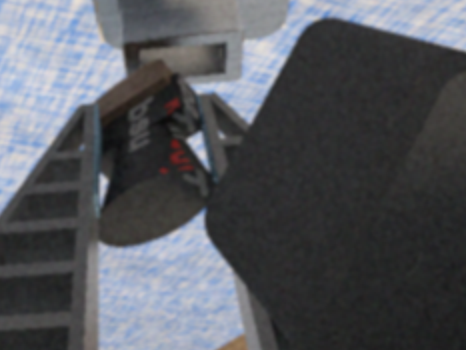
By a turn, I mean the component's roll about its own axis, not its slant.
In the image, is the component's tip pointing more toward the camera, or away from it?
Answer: away
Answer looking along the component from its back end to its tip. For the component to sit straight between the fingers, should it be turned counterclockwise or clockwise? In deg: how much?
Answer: clockwise, 32°
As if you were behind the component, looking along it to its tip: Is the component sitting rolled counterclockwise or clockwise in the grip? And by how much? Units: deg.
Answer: counterclockwise, 32°
